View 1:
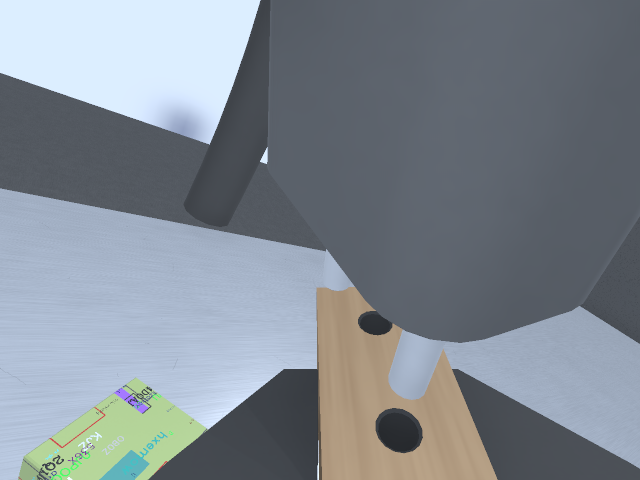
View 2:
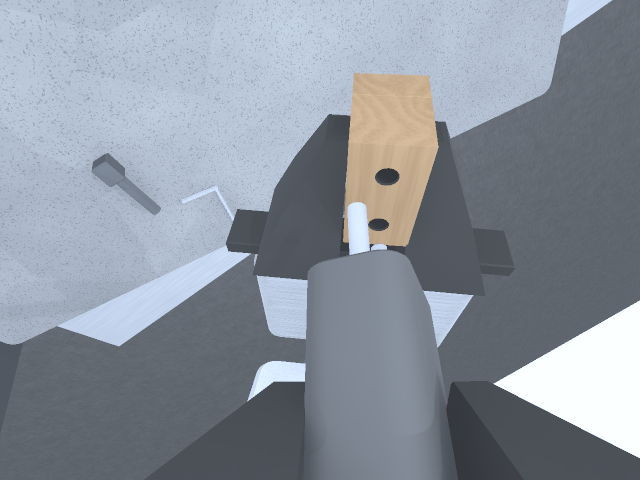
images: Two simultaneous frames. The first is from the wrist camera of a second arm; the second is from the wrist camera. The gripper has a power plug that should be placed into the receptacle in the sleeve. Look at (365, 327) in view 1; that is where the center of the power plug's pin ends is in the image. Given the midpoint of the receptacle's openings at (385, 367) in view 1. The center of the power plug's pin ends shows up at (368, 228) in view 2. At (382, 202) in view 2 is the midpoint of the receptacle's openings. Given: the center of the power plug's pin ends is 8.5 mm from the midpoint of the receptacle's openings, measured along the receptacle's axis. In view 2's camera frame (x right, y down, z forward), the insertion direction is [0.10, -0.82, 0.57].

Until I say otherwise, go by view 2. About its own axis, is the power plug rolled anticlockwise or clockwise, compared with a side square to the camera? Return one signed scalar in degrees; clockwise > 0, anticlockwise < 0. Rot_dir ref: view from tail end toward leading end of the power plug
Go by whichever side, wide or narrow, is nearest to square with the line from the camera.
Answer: -14
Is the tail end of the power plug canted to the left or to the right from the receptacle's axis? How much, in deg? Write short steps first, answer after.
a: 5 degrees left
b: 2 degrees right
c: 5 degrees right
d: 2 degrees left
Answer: Leading end at (368, 228)
50 mm back along its center line: (388, 460)
If it were straight, that would be at (362, 458)
The difference has a component of 26.4 px to the right
At about 5.83 px/mm, that's 26.4 / 5.83 = 4.5 mm
Its tail end leans asin(4.5 / 50) = 5° that way, so its leading end points to the left
Answer: c
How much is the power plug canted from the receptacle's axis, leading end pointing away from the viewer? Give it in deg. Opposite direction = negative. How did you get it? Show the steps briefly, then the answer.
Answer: If it were straight, the power plug would be seen about 53° from end-on
It's seen about 55° from end-on
Its tail end leans 55 - 53 = 2° away from the viewer, so its leading end points toward the viewer
Answer: -2
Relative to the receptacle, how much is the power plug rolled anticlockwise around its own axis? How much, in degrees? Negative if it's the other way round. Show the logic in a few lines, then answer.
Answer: Across its leading end, its midline runs from (360, 230) to (376, 226)
Matched to the receptacle, that would run from (360, 228) to (376, 228)
So it's rolled about 22° anticlockwise
Answer: 22
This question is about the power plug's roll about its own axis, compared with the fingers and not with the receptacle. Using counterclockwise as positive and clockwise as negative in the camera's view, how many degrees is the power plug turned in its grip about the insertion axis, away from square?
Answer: +22°
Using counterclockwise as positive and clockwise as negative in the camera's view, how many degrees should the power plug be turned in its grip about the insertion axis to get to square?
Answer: -22°
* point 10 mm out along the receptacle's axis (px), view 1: (392, 317)
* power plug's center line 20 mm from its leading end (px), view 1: (396, 193)
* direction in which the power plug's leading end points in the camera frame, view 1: [-0.10, 0.84, 0.53]
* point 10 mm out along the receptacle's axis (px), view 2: (382, 233)
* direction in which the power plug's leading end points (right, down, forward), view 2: [0.00, -0.84, 0.55]
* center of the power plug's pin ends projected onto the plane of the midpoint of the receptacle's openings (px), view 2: (369, 202)
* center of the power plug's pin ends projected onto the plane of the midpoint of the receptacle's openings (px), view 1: (362, 369)
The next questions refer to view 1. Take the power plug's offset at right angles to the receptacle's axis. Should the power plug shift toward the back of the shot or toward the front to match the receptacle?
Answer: Toward the back
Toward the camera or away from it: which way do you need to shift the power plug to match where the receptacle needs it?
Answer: Away
